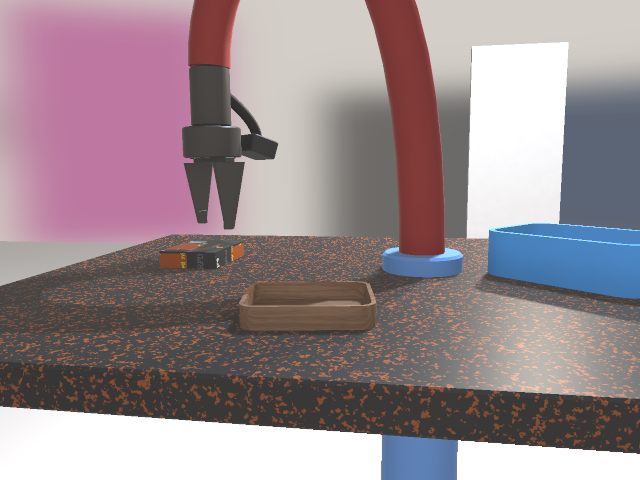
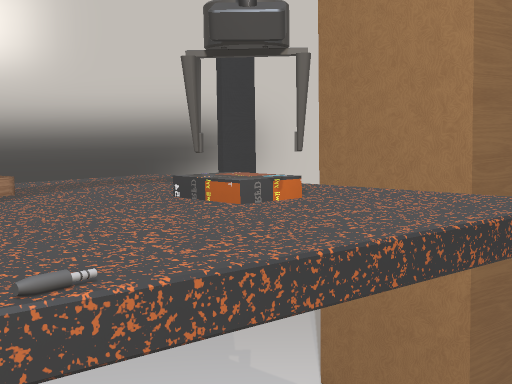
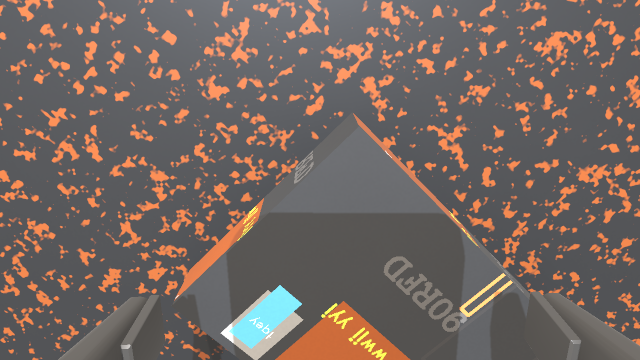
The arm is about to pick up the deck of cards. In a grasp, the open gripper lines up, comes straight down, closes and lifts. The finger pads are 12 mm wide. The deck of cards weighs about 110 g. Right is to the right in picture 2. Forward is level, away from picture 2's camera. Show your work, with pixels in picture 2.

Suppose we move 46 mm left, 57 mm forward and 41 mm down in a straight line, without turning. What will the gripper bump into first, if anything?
Path of the gripper's tip: [248, 152] to [201, 194]
Height above the table: 41 mm to 0 mm
After 46 mm, a finger hits the deck of cards at [266, 174].
Answer: The deck of cards
